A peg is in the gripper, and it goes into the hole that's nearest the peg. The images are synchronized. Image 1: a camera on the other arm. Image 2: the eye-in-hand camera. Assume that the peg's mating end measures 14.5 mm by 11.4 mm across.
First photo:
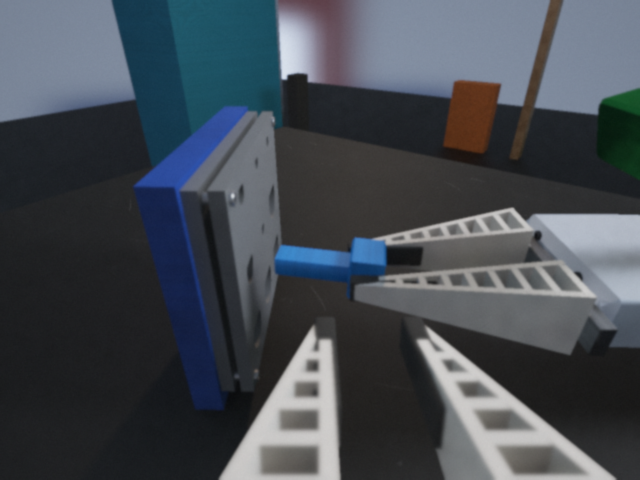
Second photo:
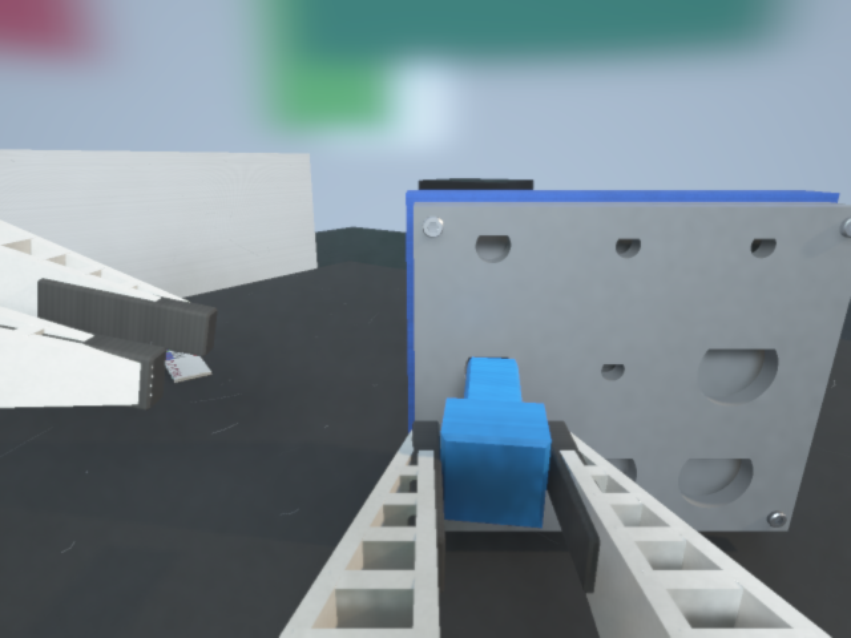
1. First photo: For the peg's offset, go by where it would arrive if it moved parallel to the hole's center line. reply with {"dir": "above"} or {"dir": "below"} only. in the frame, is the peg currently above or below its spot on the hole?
{"dir": "above"}
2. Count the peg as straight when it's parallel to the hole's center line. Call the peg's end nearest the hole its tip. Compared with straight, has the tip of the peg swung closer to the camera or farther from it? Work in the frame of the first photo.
farther
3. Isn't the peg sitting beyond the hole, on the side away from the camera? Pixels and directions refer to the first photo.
No
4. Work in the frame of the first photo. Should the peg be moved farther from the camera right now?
Yes
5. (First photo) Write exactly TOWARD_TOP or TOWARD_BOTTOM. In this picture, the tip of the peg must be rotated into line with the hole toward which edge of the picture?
TOWARD_BOTTOM
